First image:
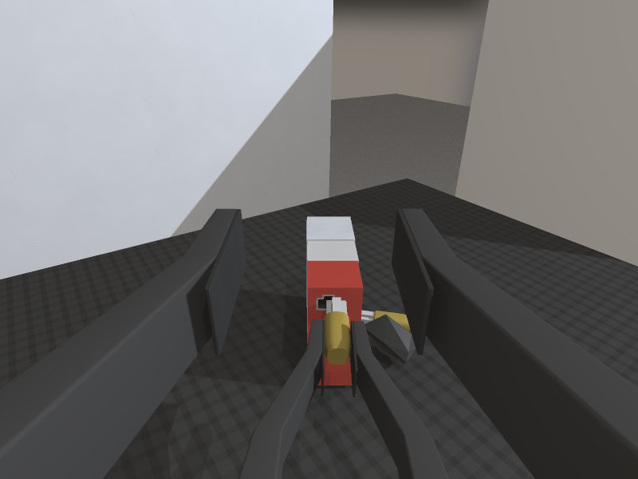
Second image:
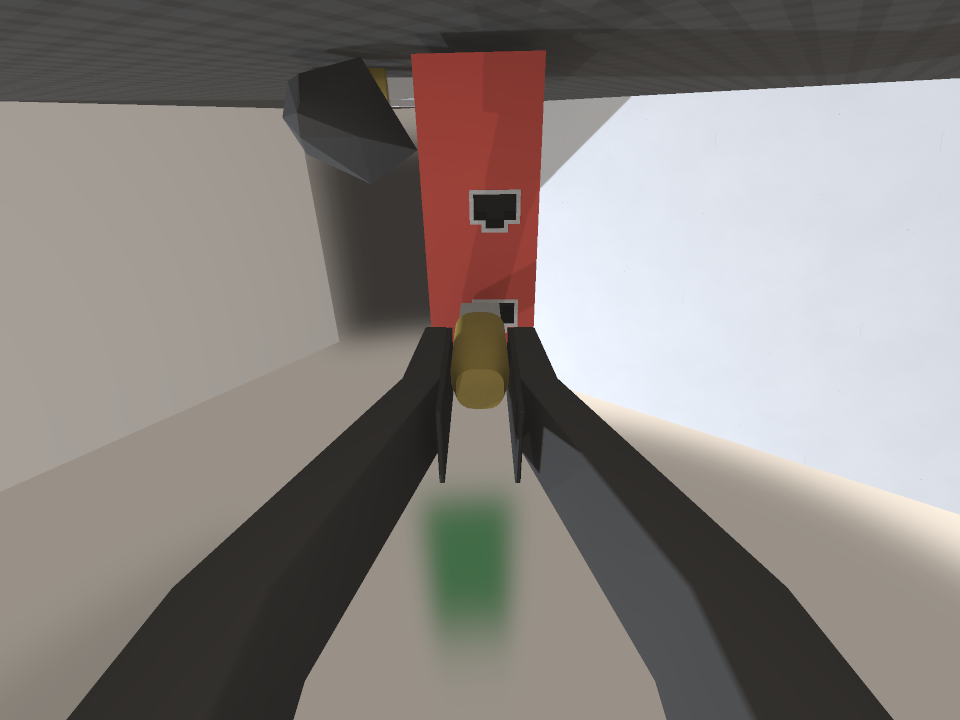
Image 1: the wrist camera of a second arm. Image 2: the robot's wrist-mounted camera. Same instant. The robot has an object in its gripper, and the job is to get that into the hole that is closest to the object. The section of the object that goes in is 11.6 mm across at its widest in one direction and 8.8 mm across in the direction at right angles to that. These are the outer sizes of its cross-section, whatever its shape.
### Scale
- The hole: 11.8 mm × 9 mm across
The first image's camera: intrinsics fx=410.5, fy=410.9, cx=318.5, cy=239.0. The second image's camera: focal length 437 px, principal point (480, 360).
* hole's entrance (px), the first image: (328, 303)
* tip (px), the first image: (336, 304)
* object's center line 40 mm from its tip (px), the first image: (337, 351)
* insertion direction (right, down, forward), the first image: [-0.02, -0.46, 0.89]
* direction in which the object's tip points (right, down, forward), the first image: [0.02, -0.44, 0.90]
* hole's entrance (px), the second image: (494, 313)
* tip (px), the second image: (480, 312)
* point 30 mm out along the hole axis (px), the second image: (493, 358)
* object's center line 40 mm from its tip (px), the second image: (480, 380)
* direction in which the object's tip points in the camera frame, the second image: [0.00, -0.49, 0.87]
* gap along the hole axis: 0.4 mm
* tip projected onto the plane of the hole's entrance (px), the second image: (480, 312)
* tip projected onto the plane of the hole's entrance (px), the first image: (336, 304)
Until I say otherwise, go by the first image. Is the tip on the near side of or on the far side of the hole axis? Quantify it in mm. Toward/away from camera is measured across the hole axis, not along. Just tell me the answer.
far side, 0.8 mm
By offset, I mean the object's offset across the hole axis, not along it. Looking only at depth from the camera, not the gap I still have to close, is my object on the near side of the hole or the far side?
It's on the far side.
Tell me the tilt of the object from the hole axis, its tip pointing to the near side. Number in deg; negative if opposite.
-1.3
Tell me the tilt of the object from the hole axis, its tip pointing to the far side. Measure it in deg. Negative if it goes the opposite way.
1.3
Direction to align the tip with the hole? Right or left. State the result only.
left
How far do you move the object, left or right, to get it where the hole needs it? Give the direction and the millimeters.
4.5 mm left
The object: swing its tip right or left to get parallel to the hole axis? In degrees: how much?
left, 2.0°
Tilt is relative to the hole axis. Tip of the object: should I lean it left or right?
Left.
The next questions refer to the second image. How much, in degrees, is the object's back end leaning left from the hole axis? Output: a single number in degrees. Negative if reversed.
-2.2
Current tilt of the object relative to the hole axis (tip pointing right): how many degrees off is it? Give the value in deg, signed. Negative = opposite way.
-2.2
